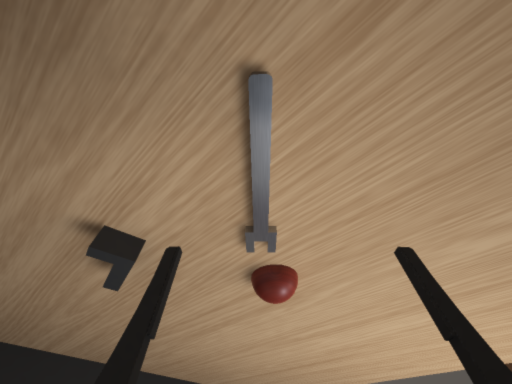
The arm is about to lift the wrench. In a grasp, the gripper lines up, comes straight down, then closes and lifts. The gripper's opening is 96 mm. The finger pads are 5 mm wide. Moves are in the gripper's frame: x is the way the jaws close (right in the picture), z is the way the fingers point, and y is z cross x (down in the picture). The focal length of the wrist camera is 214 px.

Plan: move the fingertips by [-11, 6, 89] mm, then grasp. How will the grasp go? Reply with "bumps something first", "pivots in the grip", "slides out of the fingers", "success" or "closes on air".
success

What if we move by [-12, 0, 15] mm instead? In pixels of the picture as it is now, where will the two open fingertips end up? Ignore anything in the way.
[165, 225] and [355, 225]

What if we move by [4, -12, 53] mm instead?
[207, 164] and [366, 163]

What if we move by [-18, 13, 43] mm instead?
[177, 205] and [325, 204]

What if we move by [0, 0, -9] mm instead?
[175, 266] and [406, 267]
